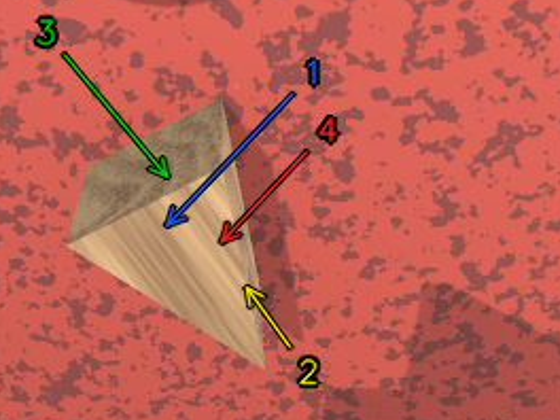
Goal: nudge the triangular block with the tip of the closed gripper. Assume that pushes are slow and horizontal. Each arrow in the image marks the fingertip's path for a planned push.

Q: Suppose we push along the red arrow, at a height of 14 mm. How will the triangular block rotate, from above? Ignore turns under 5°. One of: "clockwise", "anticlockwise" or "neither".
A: clockwise
